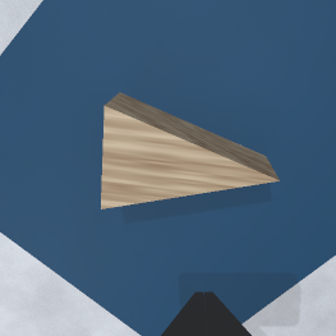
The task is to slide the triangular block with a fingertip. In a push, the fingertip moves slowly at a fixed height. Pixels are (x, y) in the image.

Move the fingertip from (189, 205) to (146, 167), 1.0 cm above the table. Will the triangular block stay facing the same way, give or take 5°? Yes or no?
No
